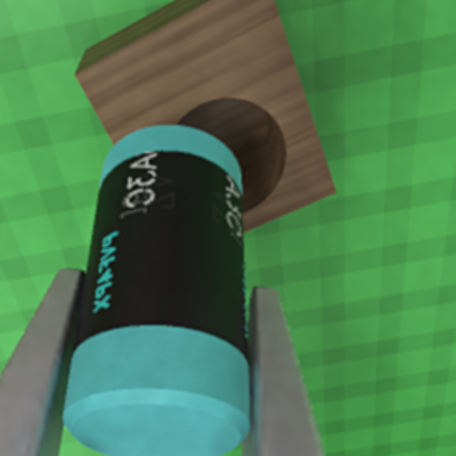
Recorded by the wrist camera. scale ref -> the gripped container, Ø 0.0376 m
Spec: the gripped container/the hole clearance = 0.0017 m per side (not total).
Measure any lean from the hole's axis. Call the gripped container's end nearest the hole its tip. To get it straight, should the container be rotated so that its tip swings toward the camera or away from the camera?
Away from the camera

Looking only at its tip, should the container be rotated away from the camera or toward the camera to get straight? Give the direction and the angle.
Away from the camera, 19°

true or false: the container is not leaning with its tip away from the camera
true

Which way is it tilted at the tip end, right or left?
right

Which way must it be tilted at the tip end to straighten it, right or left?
left

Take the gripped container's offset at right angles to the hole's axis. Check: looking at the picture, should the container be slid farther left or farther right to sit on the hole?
Farther right

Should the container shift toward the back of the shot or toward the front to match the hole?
Toward the back
